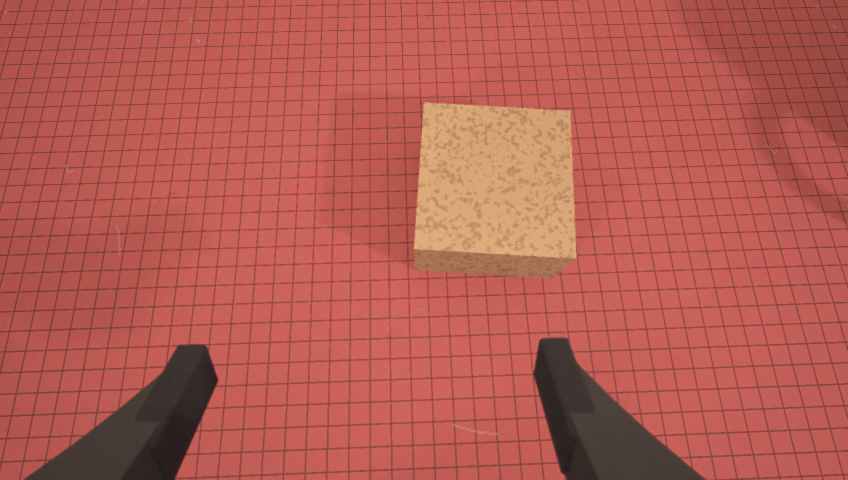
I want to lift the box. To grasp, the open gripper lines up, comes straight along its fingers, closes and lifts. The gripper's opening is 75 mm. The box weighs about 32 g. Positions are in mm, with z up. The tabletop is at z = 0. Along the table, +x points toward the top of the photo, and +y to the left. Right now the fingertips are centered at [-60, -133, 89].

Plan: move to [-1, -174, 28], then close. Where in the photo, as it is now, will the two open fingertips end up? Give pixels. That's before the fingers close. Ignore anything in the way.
[401, 216] and [590, 214]

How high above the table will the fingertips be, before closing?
28 mm

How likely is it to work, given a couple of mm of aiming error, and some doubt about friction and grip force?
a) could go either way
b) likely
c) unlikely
b
